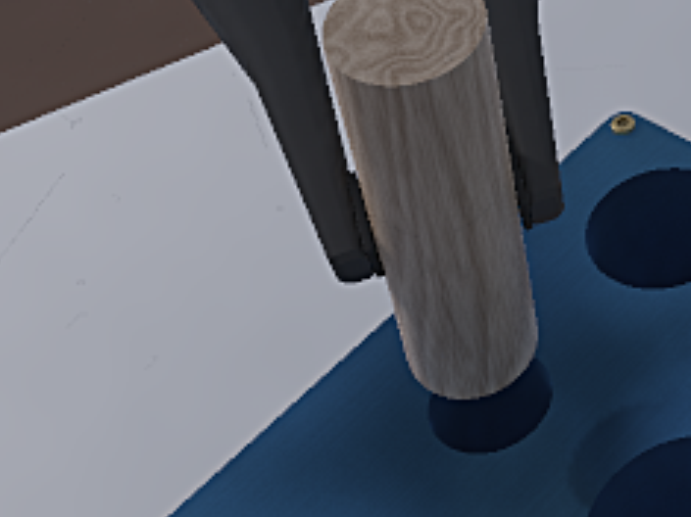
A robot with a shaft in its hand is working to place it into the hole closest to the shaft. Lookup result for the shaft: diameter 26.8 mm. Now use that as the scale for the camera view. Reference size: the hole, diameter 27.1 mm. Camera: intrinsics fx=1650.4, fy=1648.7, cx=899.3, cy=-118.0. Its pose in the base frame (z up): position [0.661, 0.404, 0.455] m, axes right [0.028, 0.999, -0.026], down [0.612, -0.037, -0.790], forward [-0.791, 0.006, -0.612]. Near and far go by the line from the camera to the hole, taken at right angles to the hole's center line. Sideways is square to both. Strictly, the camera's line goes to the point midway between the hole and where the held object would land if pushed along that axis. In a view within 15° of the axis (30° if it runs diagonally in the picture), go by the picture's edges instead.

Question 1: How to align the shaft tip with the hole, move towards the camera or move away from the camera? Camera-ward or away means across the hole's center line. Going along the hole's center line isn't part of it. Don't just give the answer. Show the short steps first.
Tip at (472, 340), hole at (490, 399)
Gap along the axis ≈ 23.3 mm
Pushed straight in, it lands at (492, 406)
Its miss has a component of 7.3 px towards the camera
Scale that way ≈ 3.71 px/mm
Offset = 7.3 / 3.71 = 2.0 mm
=> Away
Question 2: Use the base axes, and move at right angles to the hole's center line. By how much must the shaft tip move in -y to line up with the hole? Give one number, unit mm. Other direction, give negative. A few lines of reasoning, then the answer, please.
Move right ≈ 0.1 mm, along [-0.39, 0.92, 0.00]
Move away from the camera ≈ 2.0 mm, along [-0.92, -0.39, 0.00]
y: 0.1 × 0.92 + 2.0 × -0.39 = -0.7 mm
=> +0.7
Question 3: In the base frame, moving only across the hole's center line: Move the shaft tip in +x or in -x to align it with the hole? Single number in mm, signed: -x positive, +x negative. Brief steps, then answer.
Move right ≈ 0.1 mm, along [-0.39, 0.92, 0.00]
Move away from the camera ≈ 2.0 mm, along [-0.92, -0.39, 0.00]
x: 0.1 × -0.39 + 2.0 × -0.92 = -1.9 mm
=> +1.9
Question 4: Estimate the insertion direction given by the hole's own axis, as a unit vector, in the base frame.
[0.00, 0.00, -1.00]
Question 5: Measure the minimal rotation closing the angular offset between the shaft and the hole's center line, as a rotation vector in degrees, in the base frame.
[5, -6, 0]
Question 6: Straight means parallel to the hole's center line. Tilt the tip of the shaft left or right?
Right
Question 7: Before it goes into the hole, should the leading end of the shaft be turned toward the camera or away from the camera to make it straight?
toward
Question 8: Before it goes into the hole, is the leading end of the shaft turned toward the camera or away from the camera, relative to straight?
away
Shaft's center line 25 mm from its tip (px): (458, 274)
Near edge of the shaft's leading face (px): (488, 394)
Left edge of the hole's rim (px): (429, 422)
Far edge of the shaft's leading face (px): (457, 289)
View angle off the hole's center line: 38 deg
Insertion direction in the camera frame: [0.03, 0.79, 0.61]
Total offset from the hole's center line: 2.0 mm
